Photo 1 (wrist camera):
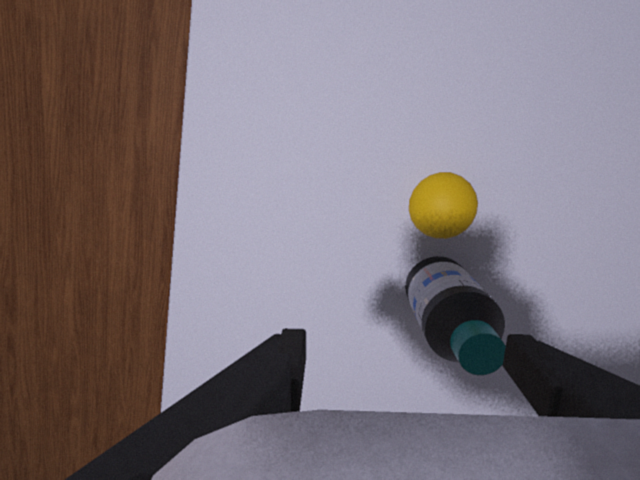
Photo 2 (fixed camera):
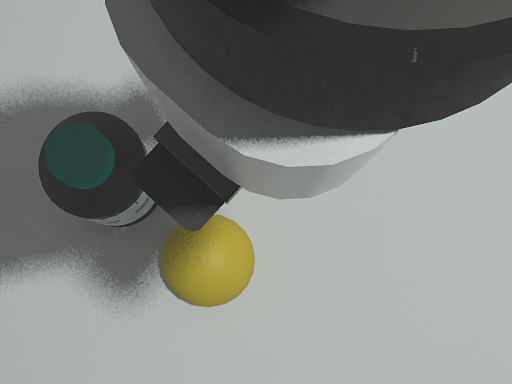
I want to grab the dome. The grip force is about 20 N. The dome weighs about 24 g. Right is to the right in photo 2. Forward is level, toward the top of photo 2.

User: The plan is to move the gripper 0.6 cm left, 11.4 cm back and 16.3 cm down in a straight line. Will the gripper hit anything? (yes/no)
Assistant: no
